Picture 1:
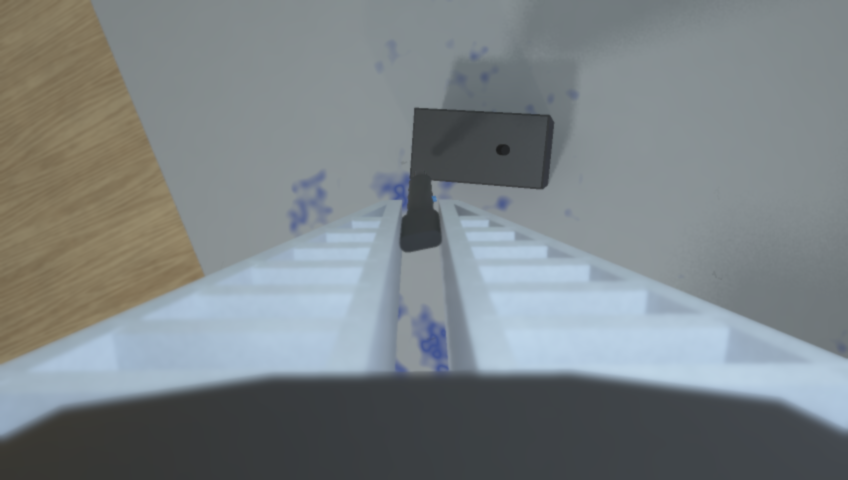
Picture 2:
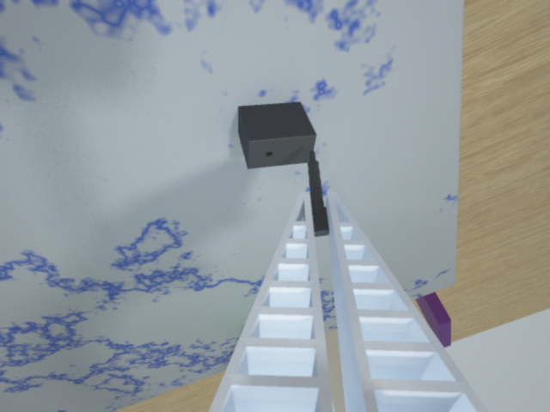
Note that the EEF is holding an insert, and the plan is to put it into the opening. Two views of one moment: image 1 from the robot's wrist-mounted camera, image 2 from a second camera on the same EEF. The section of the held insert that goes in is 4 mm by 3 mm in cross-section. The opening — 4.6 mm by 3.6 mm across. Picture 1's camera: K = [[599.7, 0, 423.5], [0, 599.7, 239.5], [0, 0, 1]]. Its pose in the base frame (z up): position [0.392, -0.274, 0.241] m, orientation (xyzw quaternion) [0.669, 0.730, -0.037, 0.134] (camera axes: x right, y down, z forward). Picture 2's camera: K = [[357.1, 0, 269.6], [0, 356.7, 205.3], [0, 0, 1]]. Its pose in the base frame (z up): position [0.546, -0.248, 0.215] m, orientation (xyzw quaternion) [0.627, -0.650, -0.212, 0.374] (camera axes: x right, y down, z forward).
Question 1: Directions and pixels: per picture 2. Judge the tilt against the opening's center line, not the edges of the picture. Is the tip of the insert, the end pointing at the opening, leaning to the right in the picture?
Yes

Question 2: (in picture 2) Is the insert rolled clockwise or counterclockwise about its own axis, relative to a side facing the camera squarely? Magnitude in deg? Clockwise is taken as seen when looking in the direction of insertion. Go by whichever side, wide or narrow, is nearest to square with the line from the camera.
Hard to tell from this view: probably between 40° clockwise and 12° counterclockwise. A closer look or another angle would help.

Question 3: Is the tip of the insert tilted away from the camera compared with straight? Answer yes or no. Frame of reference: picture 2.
yes

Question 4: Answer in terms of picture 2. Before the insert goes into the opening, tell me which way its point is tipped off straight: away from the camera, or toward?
Away

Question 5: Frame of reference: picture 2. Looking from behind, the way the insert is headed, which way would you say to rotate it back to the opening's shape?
Clockwise.

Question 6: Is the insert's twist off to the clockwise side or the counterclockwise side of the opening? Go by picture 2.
counterclockwise

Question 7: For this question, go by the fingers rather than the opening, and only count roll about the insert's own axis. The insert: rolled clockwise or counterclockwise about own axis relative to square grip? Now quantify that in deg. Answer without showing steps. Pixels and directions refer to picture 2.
Counterclockwise, 12°
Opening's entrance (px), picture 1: (502, 149)
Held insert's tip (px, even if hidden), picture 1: (420, 172)
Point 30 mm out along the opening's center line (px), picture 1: (490, 147)
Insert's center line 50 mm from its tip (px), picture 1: (420, 211)
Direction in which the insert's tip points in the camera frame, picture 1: [-0.01, -0.30, 0.96]
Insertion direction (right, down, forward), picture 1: [0.25, -0.13, 0.96]
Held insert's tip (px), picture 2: (311, 151)
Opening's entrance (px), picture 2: (269, 154)
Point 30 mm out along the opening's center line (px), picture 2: (279, 186)
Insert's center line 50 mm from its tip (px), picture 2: (316, 200)
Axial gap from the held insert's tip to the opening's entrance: 11.6 mm
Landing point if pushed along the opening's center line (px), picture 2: (306, 139)
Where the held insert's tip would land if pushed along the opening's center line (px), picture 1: (428, 172)

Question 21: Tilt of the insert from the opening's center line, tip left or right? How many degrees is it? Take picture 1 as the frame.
Left, 14°

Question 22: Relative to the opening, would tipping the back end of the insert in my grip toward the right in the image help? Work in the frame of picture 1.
No
